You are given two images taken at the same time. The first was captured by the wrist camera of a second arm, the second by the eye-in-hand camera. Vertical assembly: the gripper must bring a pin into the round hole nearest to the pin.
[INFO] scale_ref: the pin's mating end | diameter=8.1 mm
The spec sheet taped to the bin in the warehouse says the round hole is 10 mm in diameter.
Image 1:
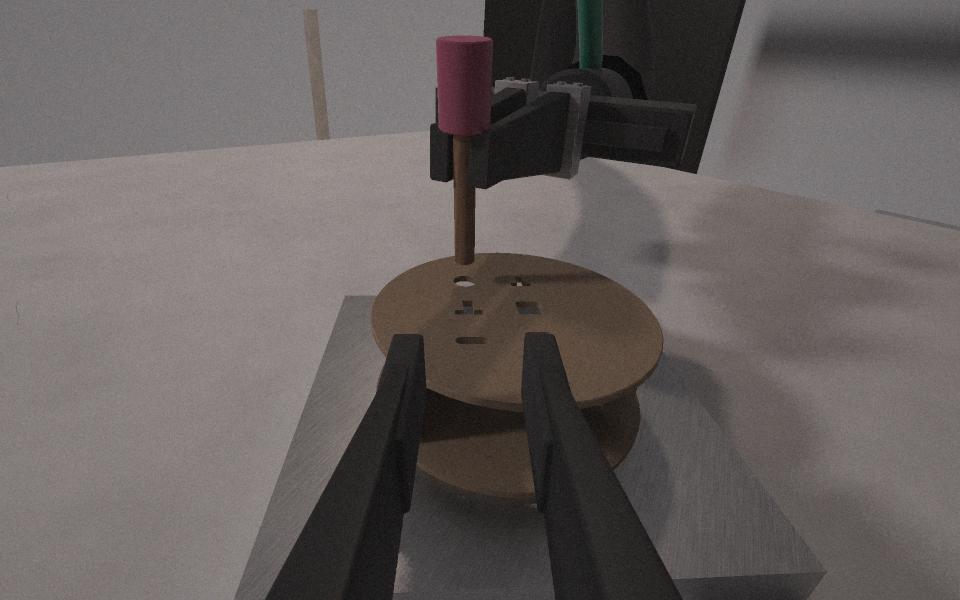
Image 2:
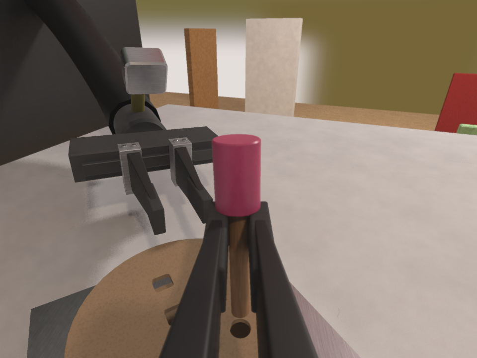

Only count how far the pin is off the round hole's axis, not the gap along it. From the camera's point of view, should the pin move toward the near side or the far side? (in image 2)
Toward the near side.

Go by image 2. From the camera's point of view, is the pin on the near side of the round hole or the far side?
The far side.

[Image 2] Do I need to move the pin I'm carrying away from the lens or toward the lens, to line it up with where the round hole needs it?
I need to move it toward the lens.

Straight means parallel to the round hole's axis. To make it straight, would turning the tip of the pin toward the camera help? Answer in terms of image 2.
No

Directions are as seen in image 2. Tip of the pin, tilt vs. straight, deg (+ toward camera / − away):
7°

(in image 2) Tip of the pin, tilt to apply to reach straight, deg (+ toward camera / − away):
-7°
